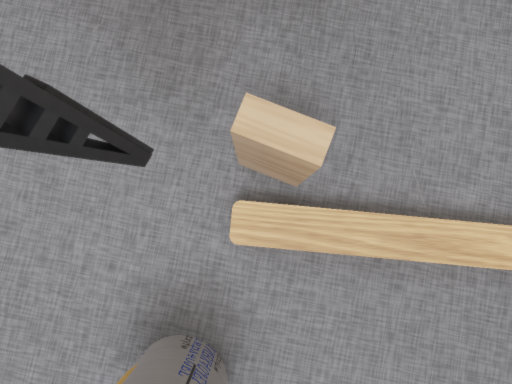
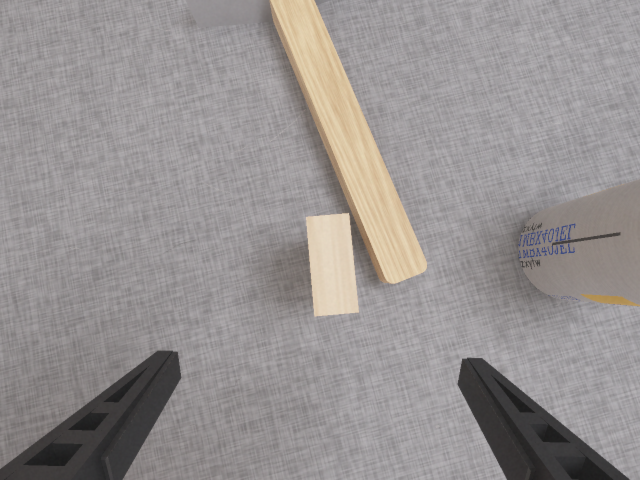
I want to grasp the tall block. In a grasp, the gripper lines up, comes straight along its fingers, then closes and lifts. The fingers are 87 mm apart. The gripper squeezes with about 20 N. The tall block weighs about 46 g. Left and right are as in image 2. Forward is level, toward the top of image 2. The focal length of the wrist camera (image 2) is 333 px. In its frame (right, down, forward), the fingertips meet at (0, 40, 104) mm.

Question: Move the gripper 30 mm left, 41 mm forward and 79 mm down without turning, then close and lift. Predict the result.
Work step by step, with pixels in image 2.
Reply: Open fingertips: (189, 252) and (344, 256)
Their height above the table: 50 mm
Way in: a finger hits the tall block at (357, 299).
Answer: A finger hits the tall block on the way in.

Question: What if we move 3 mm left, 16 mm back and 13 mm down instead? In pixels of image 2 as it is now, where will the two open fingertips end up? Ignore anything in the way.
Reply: (185, 402) and (437, 408)

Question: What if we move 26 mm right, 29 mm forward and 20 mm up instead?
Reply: (254, 270) and (585, 278)

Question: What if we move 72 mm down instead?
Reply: (237, 329) and (402, 333)

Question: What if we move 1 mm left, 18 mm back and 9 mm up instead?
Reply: (158, 440) and (472, 448)

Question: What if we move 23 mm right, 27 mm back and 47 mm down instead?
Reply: (274, 401) and (471, 406)

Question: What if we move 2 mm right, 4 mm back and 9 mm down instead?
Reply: (196, 371) and (455, 377)

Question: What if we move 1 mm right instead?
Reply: (184, 364) and (463, 371)

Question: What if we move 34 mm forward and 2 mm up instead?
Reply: (182, 254) and (456, 260)
